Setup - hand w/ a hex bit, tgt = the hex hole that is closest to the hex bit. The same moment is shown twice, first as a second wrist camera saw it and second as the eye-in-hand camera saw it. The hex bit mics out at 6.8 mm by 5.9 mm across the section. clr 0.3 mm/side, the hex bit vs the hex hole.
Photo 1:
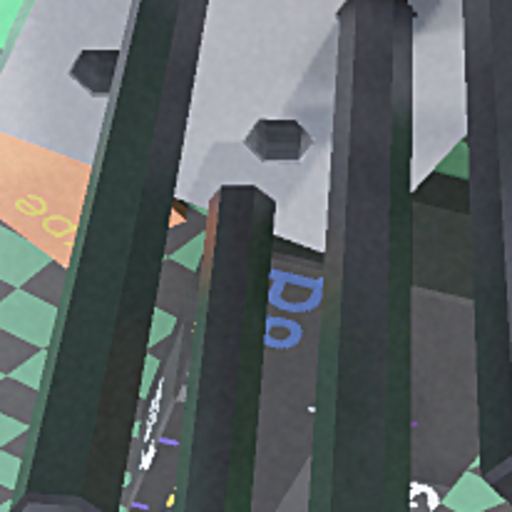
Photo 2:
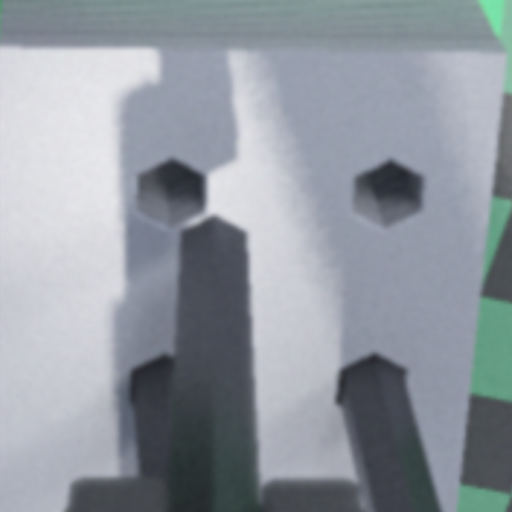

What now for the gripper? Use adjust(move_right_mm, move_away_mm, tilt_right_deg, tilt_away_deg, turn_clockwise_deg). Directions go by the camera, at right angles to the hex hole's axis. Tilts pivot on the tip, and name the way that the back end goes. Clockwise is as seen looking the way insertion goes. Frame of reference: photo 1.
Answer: adjust(3.1, 1.2, -1, -9, 2)
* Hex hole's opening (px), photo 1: [279, 141]
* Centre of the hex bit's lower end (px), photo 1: [242, 197]
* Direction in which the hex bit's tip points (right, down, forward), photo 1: [0.11, -0.78, 0.61]
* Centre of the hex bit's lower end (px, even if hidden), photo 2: [214, 247]
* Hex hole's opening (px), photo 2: [171, 195]
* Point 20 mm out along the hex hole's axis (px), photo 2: [182, 320]
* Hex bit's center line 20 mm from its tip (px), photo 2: [214, 355]
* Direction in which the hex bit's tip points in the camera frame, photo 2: [0.01, -0.22, 0.98]
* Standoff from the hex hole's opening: 8.9 mm
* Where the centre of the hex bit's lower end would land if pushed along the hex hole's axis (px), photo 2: [207, 195]
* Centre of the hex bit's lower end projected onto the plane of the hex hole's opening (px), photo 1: [251, 130]

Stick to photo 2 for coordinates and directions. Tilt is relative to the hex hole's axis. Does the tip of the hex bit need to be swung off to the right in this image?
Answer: No.

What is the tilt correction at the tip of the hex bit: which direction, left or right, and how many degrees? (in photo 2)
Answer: Left, 3.2°
